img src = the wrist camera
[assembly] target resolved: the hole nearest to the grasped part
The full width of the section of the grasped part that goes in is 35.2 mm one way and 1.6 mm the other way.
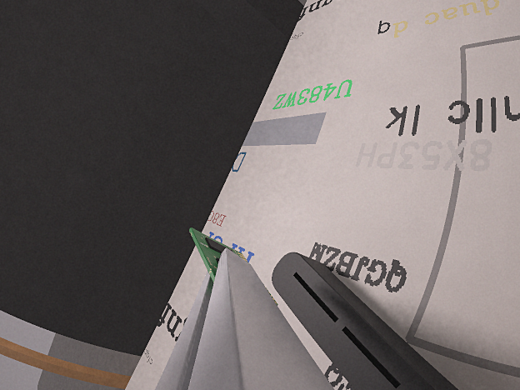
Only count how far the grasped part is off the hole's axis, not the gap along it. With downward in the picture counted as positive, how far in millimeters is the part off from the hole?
-0.8 mm
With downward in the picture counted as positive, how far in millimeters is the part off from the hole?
-0.8 mm
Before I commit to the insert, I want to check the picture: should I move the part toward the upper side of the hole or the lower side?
Move it toward the lower side in the picture.
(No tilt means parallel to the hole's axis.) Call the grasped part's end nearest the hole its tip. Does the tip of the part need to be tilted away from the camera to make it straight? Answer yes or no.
no
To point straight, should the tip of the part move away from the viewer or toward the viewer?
toward
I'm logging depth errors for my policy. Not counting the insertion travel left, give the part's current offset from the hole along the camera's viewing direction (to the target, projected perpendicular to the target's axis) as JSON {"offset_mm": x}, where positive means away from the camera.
{"offset_mm": 8.7}
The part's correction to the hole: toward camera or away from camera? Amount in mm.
Toward camera, 8.7 mm.
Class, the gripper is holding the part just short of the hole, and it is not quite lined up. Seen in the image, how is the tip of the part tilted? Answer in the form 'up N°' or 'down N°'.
down 4°
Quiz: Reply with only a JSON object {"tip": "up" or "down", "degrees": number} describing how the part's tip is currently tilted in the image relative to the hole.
{"tip": "down", "degrees": 4}
